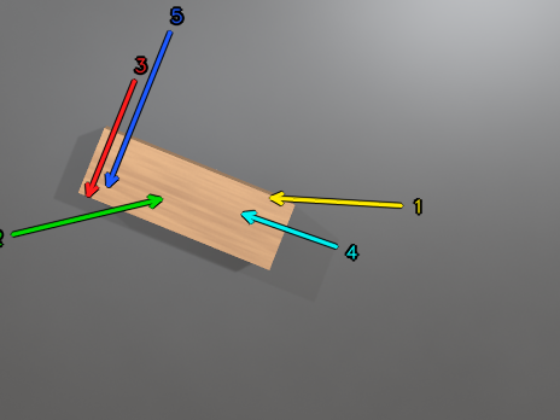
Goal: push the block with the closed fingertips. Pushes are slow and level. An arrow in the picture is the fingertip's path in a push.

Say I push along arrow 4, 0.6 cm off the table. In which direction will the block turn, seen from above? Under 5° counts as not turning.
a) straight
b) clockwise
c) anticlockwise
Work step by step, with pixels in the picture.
The push goes from (336, 246) to (243, 214).
In the picture, it goes mostly left.
The center of mass is at (185, 195).
The push's line passes through the center of mass.
Pushing left, through the center of mass, slides it with almost no turn.
Answer: a
